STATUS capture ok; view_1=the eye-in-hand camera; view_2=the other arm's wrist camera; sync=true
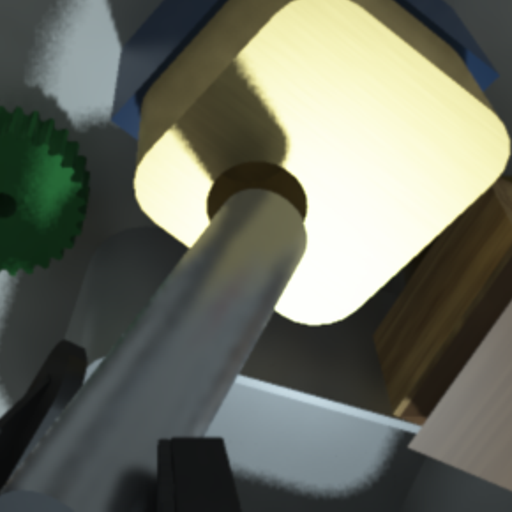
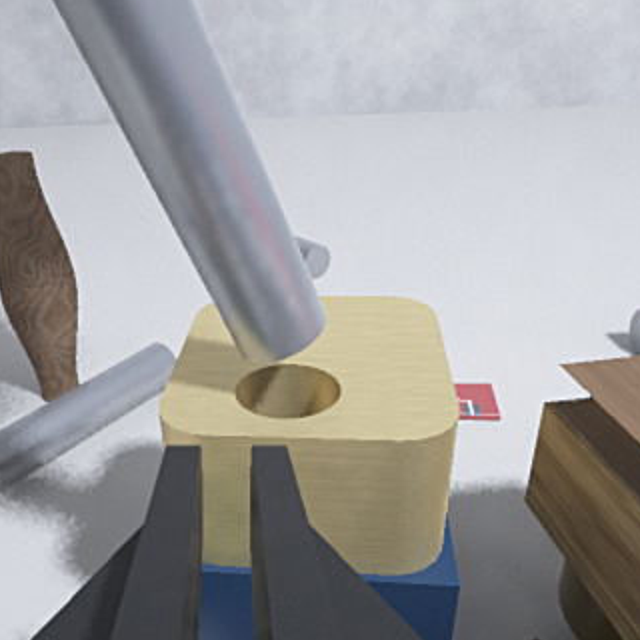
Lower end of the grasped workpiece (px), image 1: [262, 232]
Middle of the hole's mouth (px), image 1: [256, 206]
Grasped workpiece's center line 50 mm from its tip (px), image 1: [170, 370]
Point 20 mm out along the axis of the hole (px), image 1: [263, 261]
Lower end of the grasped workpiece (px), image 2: [282, 331]
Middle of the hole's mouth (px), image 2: [287, 389]
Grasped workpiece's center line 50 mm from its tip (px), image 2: [167, 89]
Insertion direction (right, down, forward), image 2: [0.07, 0.84, 0.53]
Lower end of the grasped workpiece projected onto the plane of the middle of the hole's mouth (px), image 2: [283, 386]
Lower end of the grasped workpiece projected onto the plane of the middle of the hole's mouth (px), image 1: [258, 199]
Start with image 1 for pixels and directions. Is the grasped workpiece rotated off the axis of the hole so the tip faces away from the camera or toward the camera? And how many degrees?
Away, 8°
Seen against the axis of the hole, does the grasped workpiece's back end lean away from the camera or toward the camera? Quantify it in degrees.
Toward, 8°
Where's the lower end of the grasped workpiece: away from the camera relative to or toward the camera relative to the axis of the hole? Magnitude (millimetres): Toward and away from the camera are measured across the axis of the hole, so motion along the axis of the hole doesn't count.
Toward, 1.7 mm
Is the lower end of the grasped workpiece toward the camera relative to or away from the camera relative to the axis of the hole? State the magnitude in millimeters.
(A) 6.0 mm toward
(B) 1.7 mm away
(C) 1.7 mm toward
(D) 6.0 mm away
C
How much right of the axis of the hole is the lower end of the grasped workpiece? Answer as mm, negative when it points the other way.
0.5
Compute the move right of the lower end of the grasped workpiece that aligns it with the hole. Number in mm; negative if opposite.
-0.5
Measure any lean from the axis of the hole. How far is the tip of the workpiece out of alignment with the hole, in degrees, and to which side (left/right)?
20 degrees, right
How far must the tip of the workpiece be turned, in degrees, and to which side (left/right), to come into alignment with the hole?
20 degrees, left
